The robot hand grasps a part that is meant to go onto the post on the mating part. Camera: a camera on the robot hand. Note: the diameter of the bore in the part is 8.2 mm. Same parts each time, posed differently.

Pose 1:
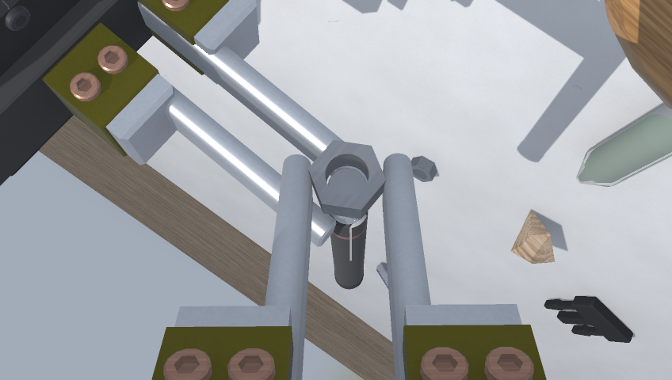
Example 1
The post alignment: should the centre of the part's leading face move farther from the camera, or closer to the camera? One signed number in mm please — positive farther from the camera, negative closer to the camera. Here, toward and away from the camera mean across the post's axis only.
0
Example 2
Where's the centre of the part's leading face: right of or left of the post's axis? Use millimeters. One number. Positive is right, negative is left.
0
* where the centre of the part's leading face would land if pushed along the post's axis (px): [347, 185]

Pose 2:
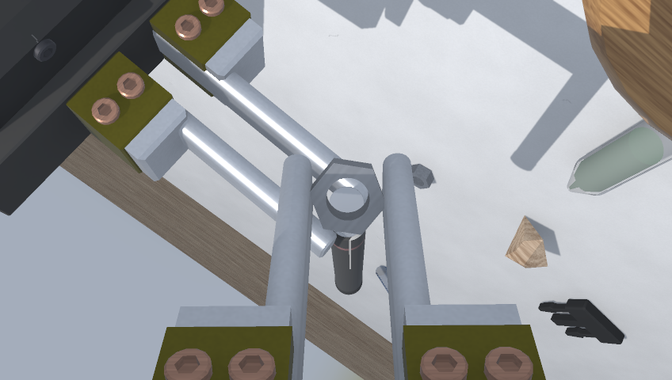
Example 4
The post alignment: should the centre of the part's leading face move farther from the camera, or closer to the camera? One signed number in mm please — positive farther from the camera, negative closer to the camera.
1
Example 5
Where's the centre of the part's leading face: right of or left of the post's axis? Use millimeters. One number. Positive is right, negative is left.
0
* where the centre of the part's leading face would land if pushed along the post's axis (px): [347, 208]

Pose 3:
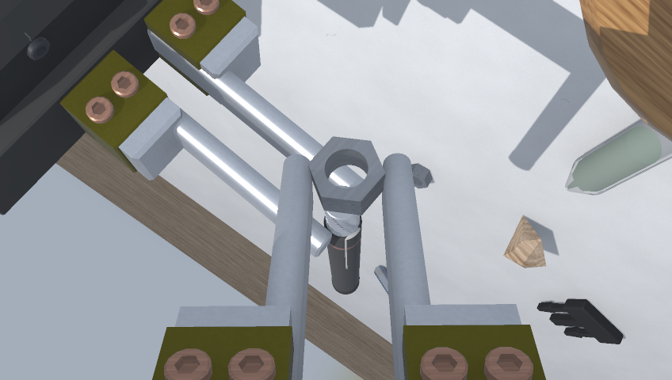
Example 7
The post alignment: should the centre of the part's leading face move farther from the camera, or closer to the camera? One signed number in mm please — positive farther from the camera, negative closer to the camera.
0
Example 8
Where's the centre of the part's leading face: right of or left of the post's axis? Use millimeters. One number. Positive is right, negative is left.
1
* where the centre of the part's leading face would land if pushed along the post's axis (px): [348, 201]

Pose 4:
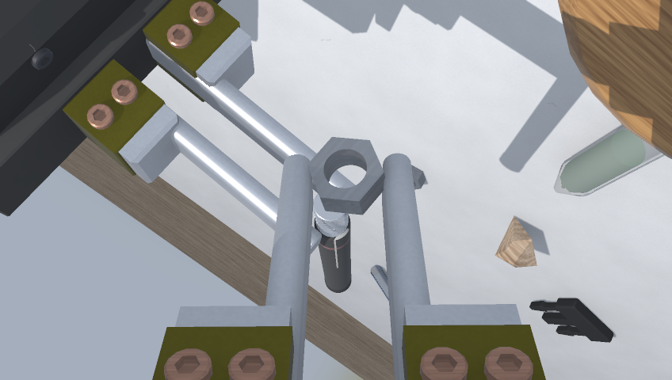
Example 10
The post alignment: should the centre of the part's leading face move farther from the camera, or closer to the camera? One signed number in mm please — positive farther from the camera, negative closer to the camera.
2
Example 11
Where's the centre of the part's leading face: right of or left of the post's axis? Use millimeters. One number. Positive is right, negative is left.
4
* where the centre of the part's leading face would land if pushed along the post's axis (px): [349, 211]
